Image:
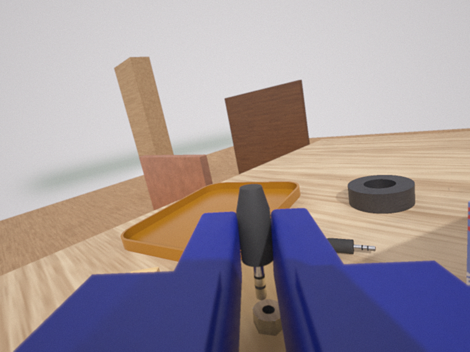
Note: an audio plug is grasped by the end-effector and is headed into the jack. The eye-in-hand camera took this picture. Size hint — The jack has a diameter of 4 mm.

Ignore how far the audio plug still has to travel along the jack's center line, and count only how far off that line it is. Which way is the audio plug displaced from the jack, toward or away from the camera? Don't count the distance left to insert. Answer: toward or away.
away

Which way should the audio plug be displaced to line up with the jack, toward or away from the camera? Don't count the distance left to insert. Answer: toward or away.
toward

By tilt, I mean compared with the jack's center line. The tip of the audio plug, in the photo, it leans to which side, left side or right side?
right

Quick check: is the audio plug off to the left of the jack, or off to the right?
It's off to the left.

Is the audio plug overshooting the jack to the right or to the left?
left
